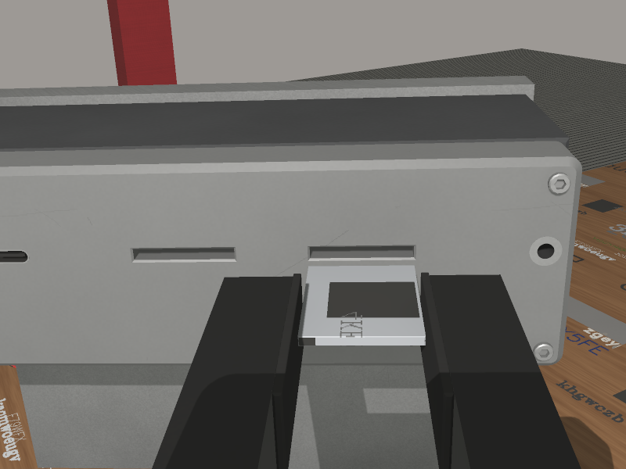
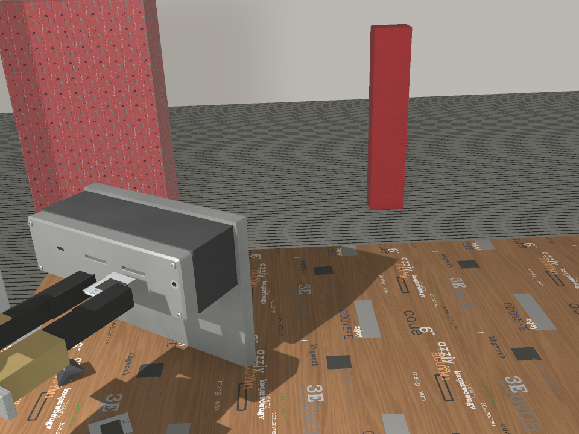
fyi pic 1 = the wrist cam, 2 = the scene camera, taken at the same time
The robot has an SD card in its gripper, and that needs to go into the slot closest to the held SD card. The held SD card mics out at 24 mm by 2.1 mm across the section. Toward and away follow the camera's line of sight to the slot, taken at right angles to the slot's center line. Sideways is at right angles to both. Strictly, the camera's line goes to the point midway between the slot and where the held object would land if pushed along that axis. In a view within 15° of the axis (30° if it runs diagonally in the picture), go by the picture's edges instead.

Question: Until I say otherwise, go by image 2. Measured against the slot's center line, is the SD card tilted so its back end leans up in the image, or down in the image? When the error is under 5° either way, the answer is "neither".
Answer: neither
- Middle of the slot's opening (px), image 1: (361, 253)
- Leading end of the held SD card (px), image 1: (361, 269)
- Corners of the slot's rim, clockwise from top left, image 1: (309, 247), (414, 246), (414, 258), (309, 259)
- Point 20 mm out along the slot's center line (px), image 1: (362, 290)
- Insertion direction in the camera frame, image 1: [0.06, -0.38, 0.92]
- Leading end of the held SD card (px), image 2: (125, 276)
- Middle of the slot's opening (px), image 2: (133, 271)
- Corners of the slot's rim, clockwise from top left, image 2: (121, 266), (144, 273), (144, 276), (122, 269)
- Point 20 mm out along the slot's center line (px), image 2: (114, 282)
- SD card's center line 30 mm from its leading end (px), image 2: (95, 294)
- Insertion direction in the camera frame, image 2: [0.52, -0.36, 0.78]
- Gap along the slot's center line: 9 mm
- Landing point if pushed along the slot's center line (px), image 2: (133, 271)
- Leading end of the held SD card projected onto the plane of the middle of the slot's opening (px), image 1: (361, 254)
